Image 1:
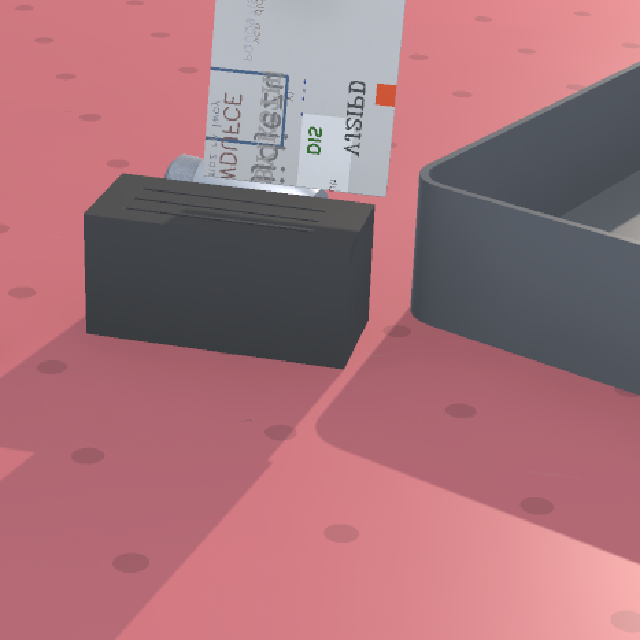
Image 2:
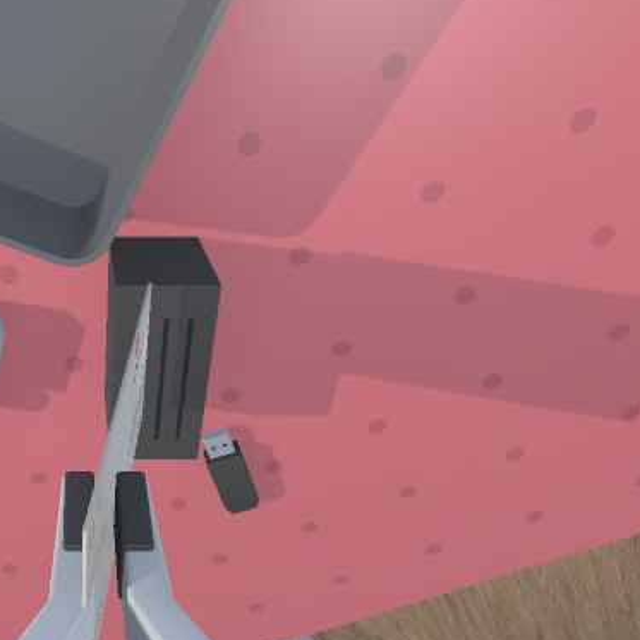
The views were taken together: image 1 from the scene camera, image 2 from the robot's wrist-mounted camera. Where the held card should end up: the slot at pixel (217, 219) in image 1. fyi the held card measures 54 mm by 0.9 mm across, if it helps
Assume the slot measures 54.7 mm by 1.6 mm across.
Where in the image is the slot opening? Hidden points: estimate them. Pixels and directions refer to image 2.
(183, 384)

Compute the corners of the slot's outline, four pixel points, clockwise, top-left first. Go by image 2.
(188, 321), (193, 321), (179, 439), (175, 439)

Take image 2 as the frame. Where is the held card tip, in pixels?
(145, 353)

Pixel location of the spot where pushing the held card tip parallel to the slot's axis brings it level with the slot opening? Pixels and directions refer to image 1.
(293, 207)

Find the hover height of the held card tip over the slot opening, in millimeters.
6.4 mm

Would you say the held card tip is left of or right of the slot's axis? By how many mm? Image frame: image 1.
Right, 21.4 mm

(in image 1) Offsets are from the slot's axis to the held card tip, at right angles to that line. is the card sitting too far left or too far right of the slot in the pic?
too far right

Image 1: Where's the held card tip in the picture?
(293, 186)

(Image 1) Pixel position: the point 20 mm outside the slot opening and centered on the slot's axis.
(218, 152)

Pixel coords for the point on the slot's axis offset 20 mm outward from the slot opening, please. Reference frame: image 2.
(195, 425)

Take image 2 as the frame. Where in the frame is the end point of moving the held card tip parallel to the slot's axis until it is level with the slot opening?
(143, 342)

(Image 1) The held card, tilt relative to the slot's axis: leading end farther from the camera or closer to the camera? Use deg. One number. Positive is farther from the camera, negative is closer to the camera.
-14

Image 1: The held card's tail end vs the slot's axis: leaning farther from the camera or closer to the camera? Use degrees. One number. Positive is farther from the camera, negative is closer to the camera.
14

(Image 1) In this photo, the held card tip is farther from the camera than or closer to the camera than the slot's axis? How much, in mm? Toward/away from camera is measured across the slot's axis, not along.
Farther, 10.5 mm

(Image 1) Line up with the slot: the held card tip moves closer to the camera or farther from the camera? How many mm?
Closer, 10.5 mm

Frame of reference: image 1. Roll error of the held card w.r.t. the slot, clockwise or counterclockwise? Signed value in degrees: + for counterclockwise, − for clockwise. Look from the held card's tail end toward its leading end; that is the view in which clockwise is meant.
0

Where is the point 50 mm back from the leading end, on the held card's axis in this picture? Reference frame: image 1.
(309, 9)

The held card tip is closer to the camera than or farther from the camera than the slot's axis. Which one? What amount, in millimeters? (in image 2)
Closer, 21.4 mm

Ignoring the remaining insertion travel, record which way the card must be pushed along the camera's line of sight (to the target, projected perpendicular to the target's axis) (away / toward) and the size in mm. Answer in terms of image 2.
Away, 21.4 mm
